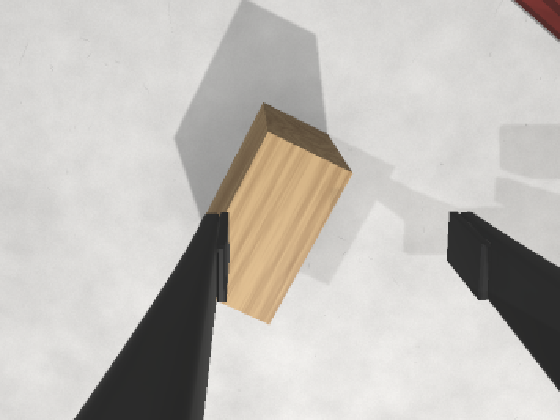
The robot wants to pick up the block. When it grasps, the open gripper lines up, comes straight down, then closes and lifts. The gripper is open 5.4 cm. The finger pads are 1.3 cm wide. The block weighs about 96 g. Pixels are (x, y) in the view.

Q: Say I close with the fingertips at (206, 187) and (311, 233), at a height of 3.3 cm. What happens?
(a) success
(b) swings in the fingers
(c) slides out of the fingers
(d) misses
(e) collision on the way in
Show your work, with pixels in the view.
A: Way in: clear.
The fingers overlap it by 2.2 cm from their tips.
Width at the pads: 3.8 cm
Once gripped, the pads press on it head-on.
Weight: about 96 g
Center of mass: (265, 201), 0.3 cm horizontally from the middle of where it's gripped
The pads can hold that.
Answer: a
